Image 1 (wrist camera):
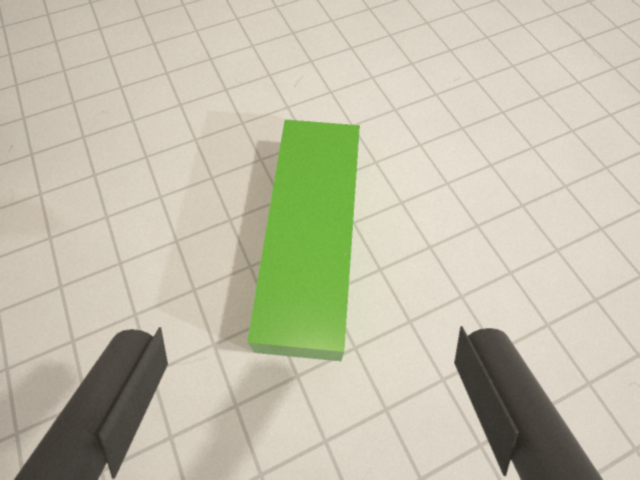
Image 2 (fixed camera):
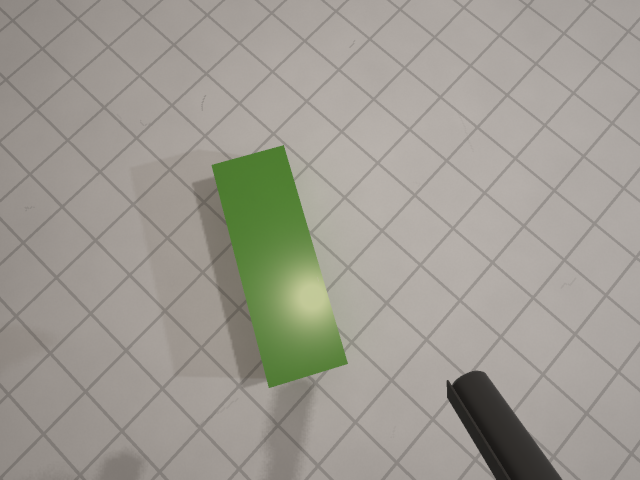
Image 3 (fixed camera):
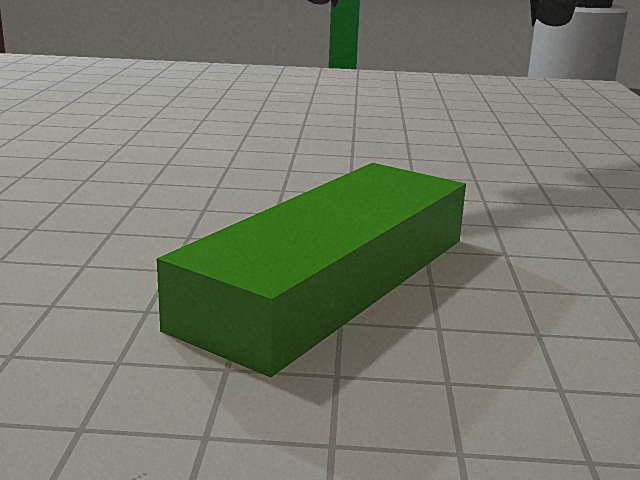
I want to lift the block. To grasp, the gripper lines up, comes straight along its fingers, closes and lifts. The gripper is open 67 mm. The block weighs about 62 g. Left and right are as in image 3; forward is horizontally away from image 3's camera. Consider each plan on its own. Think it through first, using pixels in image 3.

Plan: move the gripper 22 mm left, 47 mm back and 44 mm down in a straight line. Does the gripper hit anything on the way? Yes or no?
Path of the gripper's tip: (424, 4) to (355, 181)
Height above the table: 72 mm to 28 mm
Nothing is in the way.
Answer: No

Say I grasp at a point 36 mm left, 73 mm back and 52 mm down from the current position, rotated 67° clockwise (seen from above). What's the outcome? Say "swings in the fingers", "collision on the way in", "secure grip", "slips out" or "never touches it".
Open fingertips: (282, 303) and (312, 199)
Their height above the table: 19 mm
Way in: a finger hits the block at (339, 200).
Answer: collision on the way in
